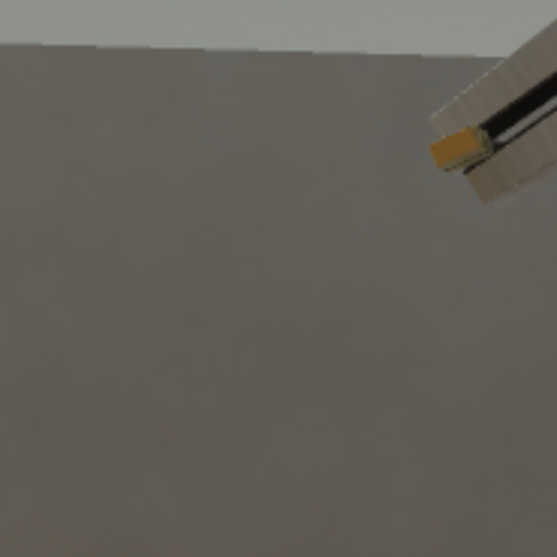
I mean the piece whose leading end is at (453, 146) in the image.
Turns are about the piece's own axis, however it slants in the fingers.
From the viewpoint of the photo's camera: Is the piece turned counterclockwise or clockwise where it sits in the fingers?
Clockwise

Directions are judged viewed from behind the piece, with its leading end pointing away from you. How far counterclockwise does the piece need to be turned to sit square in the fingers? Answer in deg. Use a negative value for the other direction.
-11

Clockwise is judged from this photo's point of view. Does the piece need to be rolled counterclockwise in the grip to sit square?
Yes

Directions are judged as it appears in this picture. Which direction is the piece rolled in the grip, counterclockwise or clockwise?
Clockwise
